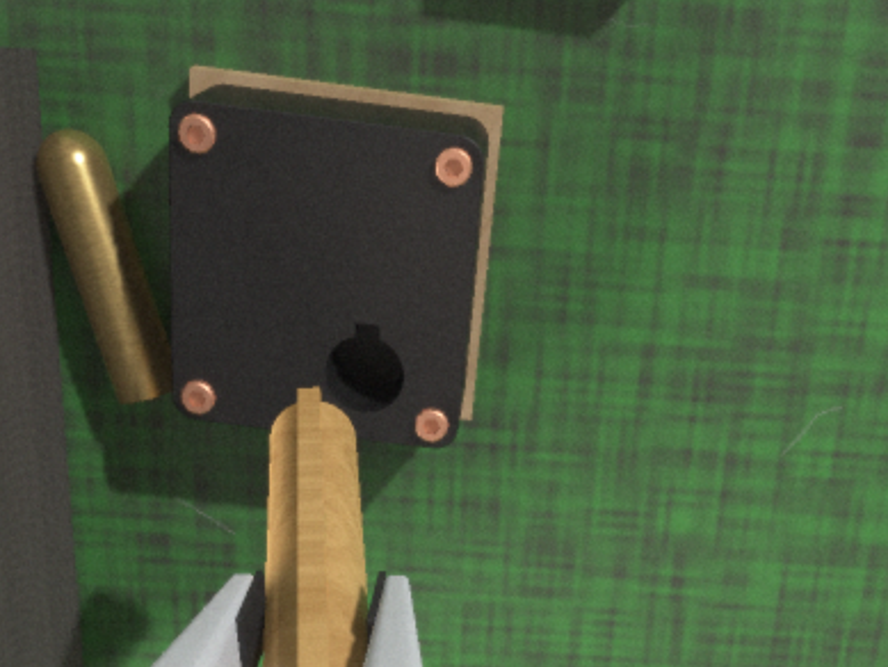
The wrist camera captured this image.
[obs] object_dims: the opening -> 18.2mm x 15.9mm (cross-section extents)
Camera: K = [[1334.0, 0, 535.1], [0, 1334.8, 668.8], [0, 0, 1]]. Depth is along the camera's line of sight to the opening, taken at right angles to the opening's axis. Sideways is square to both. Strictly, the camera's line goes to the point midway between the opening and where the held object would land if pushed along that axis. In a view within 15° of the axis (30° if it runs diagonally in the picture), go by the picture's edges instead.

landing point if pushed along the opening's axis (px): (342, 371)
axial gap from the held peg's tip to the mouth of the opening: 3.8 cm
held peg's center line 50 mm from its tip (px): (316, 592)
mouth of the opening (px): (364, 374)
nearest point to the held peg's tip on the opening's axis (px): (339, 440)
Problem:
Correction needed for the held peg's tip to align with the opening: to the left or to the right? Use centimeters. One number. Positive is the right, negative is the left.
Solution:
0.4
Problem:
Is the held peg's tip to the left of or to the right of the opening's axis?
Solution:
left
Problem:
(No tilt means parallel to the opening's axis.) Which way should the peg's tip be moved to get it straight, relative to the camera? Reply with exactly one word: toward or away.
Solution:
away
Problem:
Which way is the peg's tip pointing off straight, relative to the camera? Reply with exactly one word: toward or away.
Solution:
toward
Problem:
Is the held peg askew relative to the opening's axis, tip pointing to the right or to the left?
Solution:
left
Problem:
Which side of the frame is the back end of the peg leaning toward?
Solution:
Right
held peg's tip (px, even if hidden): (313, 437)
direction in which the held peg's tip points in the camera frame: [-0.14, -0.59, 0.79]
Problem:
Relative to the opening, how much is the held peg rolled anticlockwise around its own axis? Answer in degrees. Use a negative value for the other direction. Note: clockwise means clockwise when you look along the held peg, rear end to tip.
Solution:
6
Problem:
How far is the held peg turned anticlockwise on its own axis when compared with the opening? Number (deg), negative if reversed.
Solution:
6
